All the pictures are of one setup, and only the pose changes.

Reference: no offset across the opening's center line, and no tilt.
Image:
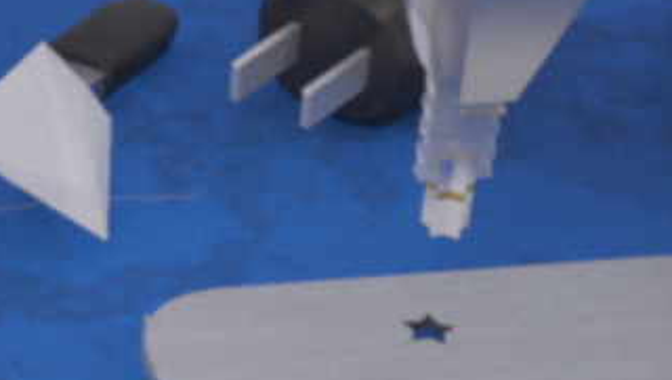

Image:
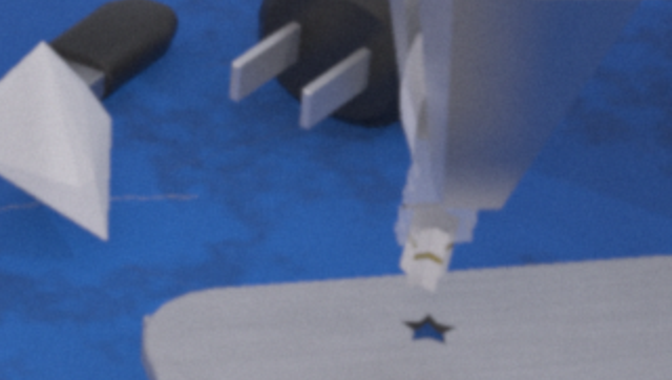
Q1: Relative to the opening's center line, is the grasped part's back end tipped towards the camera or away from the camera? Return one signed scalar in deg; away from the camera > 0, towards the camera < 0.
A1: -15

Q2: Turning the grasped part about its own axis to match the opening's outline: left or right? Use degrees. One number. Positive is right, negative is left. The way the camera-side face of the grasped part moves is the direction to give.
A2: 3

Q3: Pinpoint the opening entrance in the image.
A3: (428, 329)

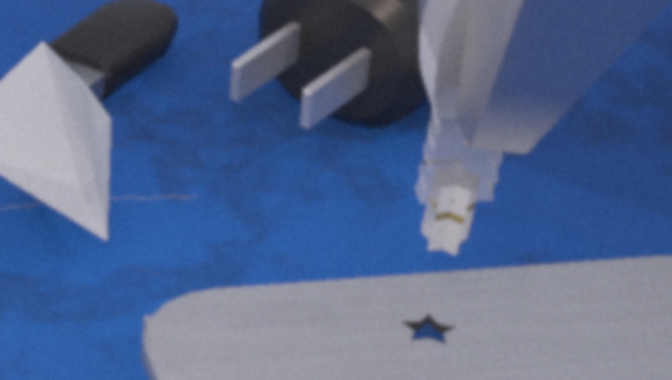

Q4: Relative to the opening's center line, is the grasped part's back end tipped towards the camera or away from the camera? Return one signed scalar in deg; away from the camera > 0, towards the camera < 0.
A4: -10

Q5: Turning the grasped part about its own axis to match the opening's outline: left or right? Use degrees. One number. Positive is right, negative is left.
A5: 3

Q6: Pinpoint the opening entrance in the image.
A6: (428, 329)

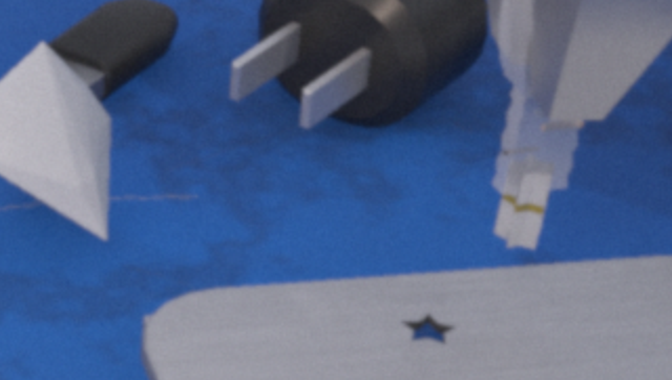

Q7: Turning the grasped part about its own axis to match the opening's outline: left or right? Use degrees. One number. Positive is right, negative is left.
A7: -9

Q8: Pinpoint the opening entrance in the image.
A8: (428, 329)

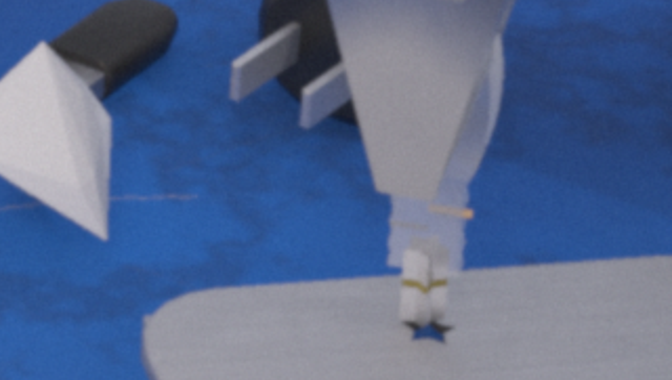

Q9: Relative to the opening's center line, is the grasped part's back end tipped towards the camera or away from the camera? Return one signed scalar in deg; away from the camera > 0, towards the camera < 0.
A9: -1

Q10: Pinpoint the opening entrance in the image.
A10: (428, 329)

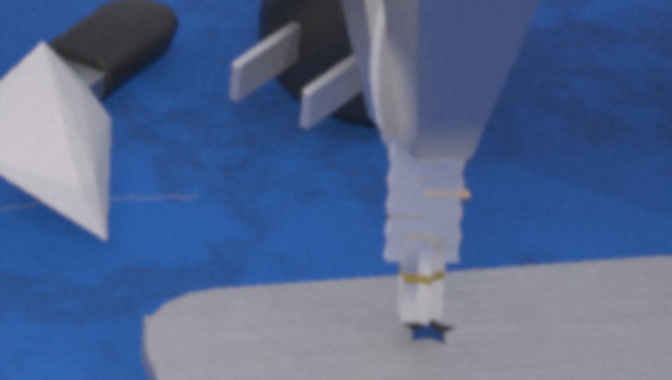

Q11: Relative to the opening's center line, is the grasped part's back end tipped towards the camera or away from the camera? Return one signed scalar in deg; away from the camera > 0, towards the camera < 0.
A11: 15

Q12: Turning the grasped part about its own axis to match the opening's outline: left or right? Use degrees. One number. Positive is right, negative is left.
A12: 12

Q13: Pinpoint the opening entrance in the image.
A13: (428, 329)
